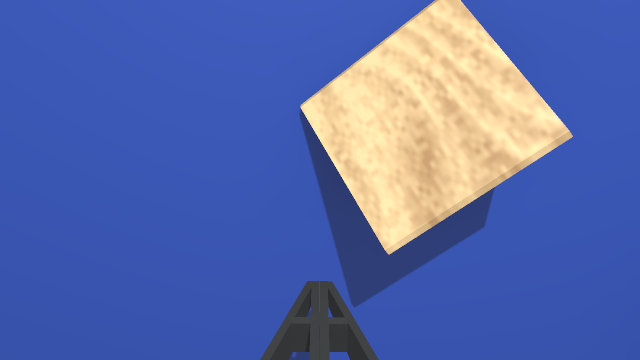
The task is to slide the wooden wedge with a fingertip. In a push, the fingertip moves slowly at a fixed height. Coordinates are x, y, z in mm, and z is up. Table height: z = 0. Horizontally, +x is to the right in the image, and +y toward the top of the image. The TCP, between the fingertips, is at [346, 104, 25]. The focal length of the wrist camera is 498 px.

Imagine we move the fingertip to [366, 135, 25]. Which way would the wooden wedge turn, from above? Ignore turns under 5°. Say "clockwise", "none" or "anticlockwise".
none
